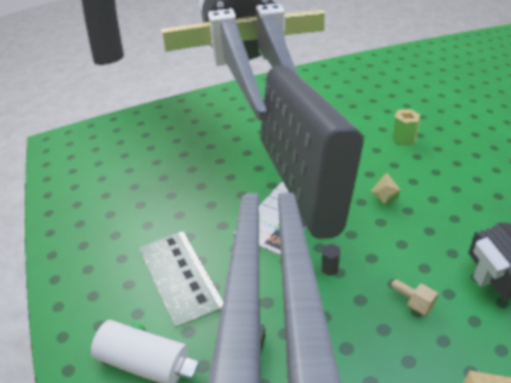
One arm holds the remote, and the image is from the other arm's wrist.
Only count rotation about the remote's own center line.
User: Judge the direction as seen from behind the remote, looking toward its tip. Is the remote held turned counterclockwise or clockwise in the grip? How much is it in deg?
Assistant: Counterclockwise, 11.7°
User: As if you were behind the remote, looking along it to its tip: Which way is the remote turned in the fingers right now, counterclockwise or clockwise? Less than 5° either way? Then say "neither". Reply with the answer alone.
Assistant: Counterclockwise
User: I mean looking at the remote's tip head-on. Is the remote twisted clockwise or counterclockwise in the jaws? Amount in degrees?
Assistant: Clockwise, 11.7°
